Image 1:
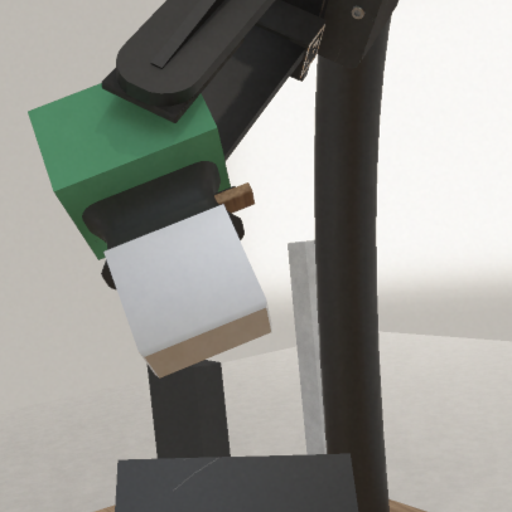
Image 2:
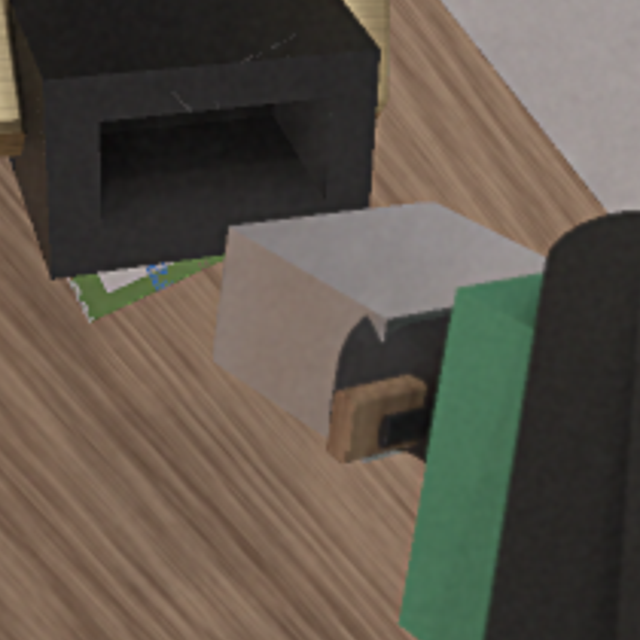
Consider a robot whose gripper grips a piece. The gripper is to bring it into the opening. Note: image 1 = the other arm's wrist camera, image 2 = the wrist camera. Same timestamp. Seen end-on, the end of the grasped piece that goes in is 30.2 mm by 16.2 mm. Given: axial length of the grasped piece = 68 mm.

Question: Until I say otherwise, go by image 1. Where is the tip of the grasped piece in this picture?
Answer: [210, 344]
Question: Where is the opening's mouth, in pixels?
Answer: [232, 485]
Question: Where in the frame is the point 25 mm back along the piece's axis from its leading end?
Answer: [175, 255]
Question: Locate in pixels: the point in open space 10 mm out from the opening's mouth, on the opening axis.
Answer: [230, 439]
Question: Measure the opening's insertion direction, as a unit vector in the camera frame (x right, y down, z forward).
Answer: [0.04, 0.81, -0.58]
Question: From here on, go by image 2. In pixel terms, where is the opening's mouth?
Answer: [218, 163]
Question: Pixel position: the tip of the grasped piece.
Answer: [322, 274]
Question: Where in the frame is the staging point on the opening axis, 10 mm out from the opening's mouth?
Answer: [238, 201]
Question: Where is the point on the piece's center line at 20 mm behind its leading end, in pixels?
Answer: [431, 337]
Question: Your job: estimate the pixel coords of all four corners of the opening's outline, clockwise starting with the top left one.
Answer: [99, 121], [331, 97], [325, 201], [101, 231]
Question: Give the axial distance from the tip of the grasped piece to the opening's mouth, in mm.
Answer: 32.3
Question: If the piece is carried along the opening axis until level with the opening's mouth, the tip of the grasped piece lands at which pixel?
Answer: [246, 142]
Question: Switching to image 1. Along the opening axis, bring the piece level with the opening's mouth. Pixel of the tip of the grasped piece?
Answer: [214, 481]
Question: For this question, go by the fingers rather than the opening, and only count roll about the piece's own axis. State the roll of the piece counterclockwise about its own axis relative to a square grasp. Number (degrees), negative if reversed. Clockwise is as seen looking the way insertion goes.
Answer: -16.5
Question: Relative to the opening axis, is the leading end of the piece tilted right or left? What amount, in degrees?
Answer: 18.7° right
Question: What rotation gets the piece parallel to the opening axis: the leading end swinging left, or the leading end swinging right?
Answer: Left
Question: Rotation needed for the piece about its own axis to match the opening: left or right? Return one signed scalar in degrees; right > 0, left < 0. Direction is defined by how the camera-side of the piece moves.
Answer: +11.0
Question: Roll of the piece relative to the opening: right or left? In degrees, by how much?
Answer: 11.0° left
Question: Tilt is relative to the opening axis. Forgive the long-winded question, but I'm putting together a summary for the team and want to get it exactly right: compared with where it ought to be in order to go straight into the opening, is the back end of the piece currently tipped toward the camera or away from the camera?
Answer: Toward
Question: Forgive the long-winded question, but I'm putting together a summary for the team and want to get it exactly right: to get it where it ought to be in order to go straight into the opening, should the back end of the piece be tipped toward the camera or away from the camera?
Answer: Away
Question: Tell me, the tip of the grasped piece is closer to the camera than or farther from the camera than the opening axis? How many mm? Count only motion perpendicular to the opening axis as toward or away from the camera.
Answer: 2.7 mm closer
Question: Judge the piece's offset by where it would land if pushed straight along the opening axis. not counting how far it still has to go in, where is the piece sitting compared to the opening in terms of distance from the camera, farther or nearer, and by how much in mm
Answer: nearer, 2.7 mm
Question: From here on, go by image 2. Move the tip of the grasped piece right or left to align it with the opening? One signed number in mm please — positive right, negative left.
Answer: -4.6
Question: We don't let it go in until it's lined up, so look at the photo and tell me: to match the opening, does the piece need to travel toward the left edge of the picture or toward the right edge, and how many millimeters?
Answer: Toward the left edge, 4.6 mm
